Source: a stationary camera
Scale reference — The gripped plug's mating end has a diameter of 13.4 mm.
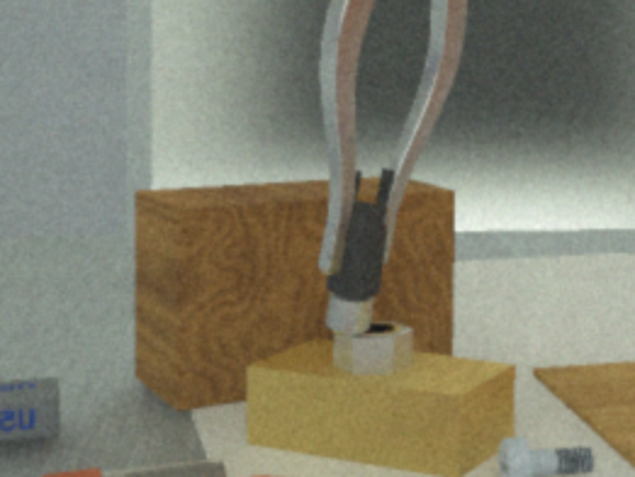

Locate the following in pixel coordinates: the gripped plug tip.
(347, 330)
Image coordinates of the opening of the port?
(373, 328)
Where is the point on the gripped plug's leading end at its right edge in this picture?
(362, 332)
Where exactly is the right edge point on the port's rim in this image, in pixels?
(395, 328)
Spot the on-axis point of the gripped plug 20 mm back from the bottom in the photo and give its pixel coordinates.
(355, 269)
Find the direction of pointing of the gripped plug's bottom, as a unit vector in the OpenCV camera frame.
[-0.16, 0.97, 0.20]
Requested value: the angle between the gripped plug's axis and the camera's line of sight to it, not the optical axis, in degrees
68
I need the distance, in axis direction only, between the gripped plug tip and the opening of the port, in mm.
1.0
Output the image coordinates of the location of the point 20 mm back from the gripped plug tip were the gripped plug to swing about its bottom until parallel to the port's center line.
(347, 266)
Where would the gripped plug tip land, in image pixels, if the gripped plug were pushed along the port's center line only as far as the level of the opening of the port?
(347, 333)
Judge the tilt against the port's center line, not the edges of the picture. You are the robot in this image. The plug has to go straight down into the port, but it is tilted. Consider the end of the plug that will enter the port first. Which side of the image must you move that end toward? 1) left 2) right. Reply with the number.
2
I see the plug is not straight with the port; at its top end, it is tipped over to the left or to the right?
It is tipped to the right.
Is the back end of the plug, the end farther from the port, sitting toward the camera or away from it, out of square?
Toward the camera
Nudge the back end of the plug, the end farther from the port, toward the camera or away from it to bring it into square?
Away from it
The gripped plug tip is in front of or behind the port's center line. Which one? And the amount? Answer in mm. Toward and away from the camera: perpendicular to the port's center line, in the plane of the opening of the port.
Hard to tell from this view: somewhere between 18.0 mm in front and 4.0 mm in front. I'd look again from closer, or from another side.
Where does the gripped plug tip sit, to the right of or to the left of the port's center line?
Left
